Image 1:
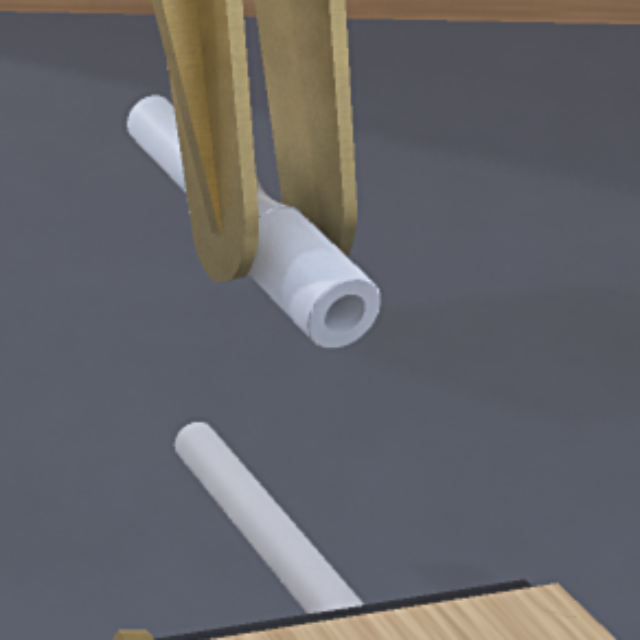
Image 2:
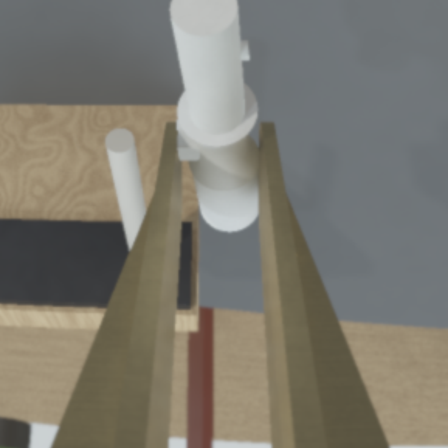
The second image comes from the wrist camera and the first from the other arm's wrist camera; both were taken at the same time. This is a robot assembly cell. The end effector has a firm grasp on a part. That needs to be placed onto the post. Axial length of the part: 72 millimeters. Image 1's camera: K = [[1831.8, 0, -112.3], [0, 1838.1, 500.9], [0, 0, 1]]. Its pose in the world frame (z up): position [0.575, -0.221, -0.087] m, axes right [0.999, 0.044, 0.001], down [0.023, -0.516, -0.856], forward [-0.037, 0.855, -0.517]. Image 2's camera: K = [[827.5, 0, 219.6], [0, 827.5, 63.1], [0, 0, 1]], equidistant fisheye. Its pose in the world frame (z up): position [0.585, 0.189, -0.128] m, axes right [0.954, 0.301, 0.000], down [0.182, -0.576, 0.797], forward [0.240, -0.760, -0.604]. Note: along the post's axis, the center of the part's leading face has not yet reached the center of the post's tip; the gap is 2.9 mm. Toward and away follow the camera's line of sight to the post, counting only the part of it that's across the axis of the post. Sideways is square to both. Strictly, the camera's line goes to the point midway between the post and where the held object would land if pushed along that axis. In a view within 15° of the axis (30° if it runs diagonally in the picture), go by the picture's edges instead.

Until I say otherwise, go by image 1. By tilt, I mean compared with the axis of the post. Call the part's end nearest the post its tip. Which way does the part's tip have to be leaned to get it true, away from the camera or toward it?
Toward
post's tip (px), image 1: (194, 440)
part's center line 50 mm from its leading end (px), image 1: (202, 171)
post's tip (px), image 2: (119, 140)
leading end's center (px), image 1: (345, 314)
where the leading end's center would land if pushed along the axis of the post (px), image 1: (353, 321)
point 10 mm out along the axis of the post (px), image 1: (169, 411)
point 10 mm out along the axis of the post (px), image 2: (114, 116)
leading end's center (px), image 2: (230, 203)
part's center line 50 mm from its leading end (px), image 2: (214, 87)
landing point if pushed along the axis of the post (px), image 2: (230, 209)
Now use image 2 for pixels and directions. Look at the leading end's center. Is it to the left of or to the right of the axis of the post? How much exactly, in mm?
right, 22.7 mm
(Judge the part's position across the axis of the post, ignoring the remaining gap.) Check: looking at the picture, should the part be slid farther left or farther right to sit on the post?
Farther left
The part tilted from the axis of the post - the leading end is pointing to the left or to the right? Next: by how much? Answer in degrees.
right, 4°
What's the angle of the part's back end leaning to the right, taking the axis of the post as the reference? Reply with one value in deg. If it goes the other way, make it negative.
-4
